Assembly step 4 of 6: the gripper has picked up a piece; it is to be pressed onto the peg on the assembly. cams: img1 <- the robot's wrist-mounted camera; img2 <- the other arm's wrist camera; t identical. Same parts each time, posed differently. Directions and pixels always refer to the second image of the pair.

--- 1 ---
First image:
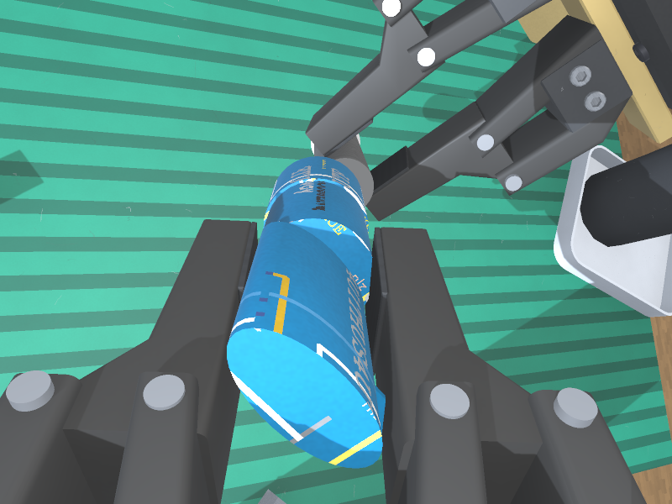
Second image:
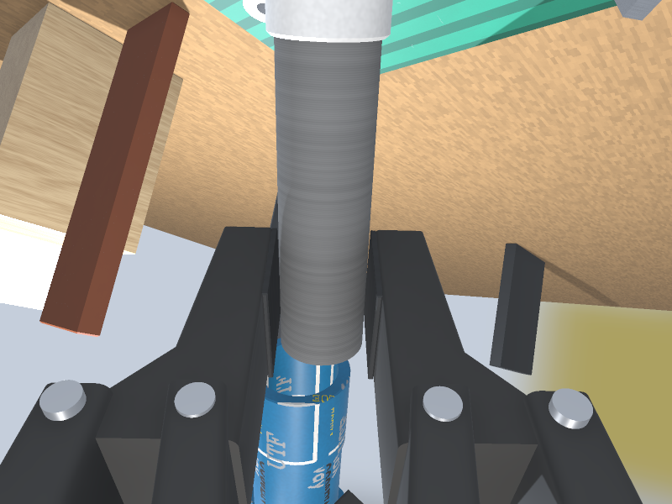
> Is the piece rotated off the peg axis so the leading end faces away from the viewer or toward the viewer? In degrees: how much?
Toward, 1°
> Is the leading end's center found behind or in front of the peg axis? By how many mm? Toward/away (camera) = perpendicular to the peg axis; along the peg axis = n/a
Behind, 6 mm
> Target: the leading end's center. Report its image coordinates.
(298, 367)
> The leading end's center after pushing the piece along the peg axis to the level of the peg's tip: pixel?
(298, 321)
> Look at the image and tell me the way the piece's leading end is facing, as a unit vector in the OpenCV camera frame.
[0.05, -0.87, -0.48]

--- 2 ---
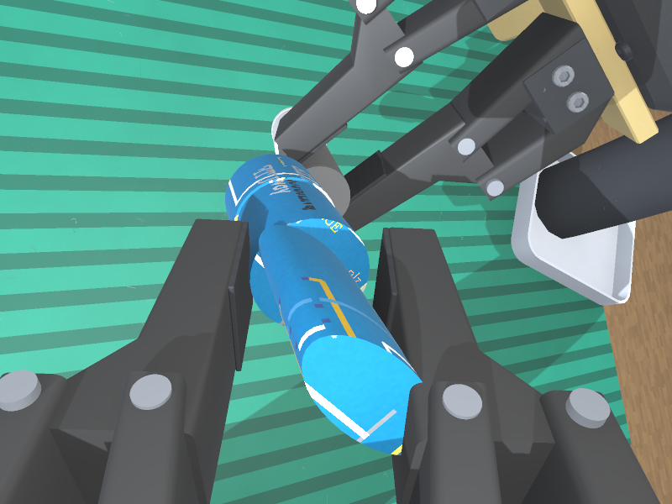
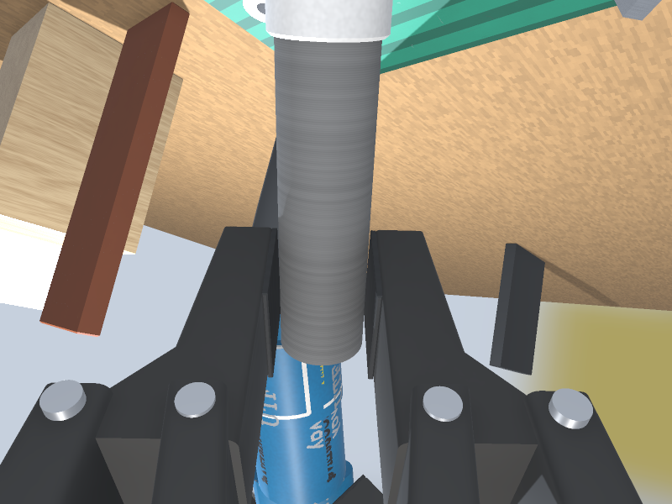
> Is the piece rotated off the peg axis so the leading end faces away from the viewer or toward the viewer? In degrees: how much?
Away, 6°
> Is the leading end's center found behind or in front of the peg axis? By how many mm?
Behind, 10 mm
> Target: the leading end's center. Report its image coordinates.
(284, 318)
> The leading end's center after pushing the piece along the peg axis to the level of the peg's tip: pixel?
(284, 312)
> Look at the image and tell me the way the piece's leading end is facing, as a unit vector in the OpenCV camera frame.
[-0.06, -0.92, -0.38]

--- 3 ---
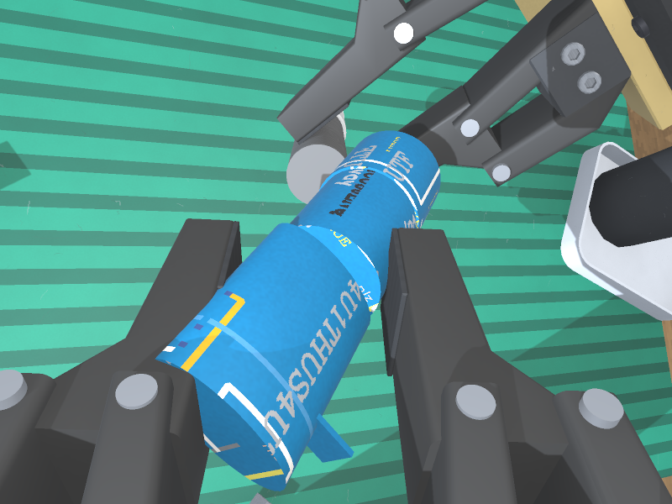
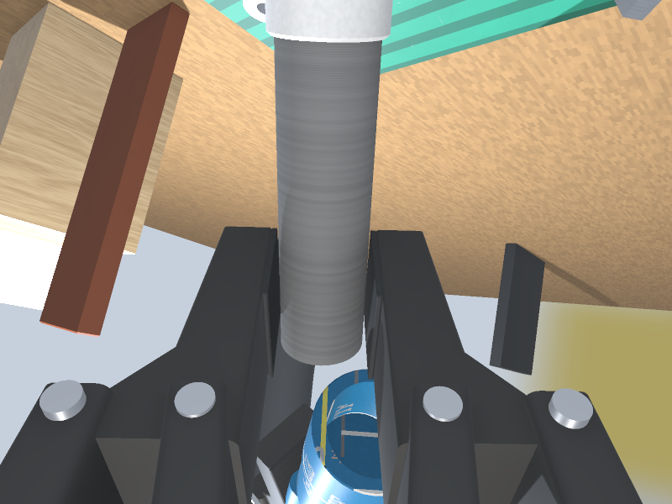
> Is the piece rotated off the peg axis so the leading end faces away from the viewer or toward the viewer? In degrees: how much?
Toward, 25°
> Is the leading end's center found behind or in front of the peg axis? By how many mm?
In front, 15 mm
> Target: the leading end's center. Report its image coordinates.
(374, 427)
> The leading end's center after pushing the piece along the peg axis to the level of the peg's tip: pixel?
(377, 395)
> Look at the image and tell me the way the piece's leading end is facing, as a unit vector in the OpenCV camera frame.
[0.14, -0.59, -0.79]

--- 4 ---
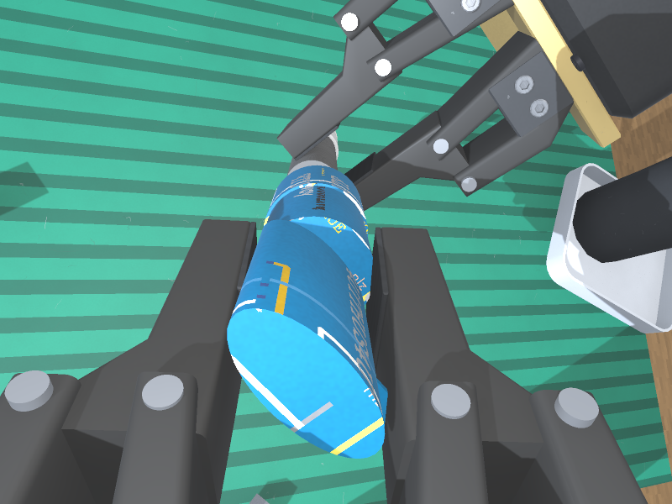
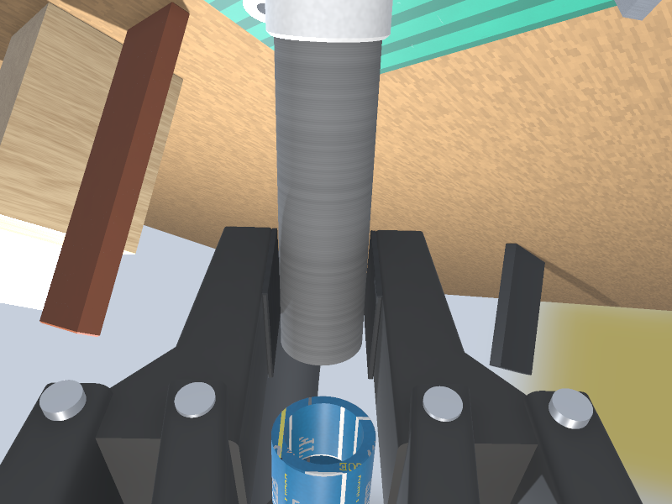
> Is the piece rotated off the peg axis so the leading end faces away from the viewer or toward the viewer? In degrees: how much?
Away, 1°
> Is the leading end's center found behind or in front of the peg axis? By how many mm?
In front, 2 mm
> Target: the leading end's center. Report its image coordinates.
(323, 431)
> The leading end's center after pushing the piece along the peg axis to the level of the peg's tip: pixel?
(326, 343)
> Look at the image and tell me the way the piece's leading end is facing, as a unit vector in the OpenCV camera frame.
[0.04, -0.89, -0.46]

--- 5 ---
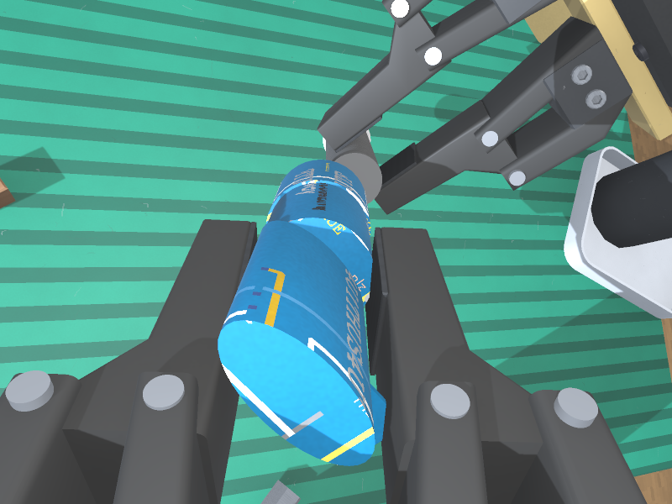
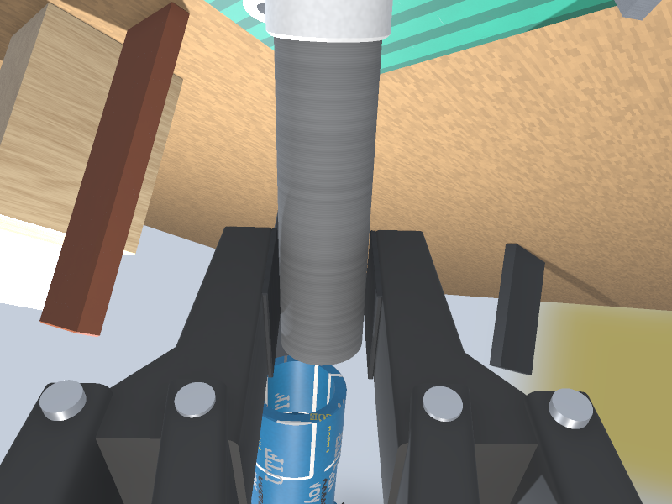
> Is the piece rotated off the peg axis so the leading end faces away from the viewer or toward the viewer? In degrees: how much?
0°
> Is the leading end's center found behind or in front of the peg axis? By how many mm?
Behind, 8 mm
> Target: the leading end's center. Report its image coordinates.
(297, 386)
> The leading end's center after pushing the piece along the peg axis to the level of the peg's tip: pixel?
(296, 316)
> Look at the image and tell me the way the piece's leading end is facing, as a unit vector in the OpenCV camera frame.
[0.06, -0.88, -0.47]

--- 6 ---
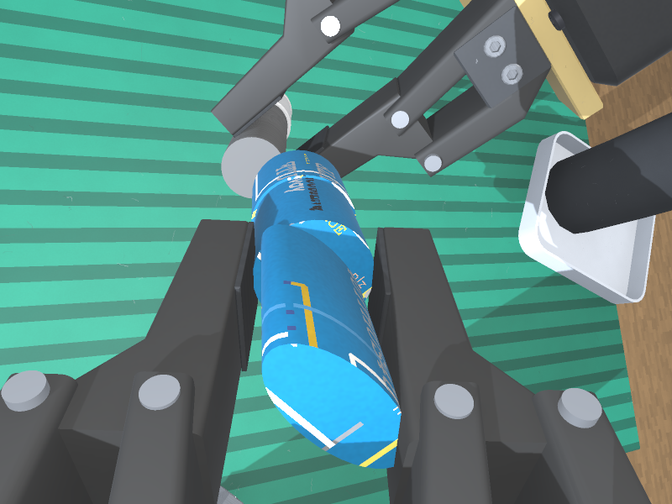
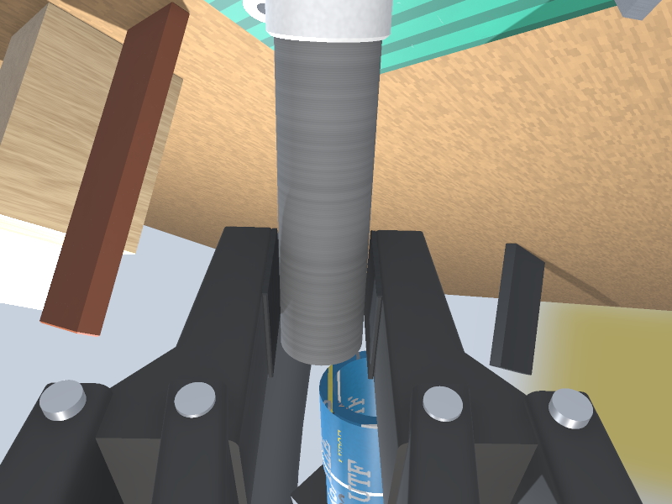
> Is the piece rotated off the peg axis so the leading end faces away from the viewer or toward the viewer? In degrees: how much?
Away, 2°
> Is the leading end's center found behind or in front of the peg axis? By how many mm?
In front, 5 mm
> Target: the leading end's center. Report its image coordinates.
(377, 384)
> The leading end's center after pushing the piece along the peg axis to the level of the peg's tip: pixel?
(379, 358)
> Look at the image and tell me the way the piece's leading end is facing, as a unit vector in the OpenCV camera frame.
[-0.03, -0.90, -0.44]
